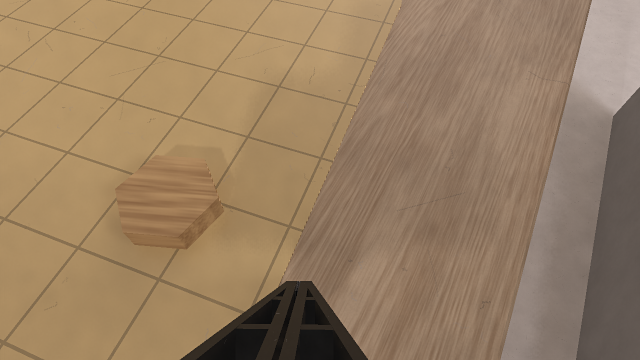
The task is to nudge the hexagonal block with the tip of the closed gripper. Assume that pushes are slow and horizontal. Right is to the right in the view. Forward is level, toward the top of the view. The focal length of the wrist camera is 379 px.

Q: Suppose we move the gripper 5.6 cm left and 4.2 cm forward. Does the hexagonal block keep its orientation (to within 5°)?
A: Yes.

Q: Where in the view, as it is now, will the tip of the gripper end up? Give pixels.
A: (185, 213)
